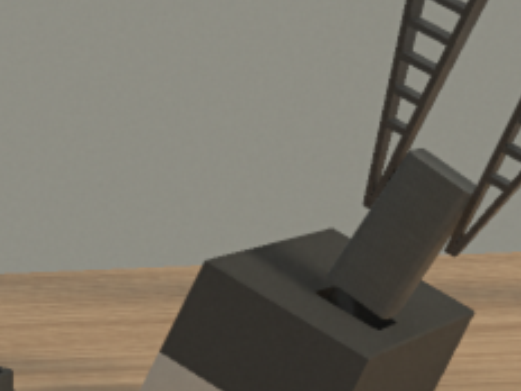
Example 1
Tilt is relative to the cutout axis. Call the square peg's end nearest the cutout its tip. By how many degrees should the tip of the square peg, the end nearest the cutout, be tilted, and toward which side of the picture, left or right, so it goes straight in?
6.6° to the right
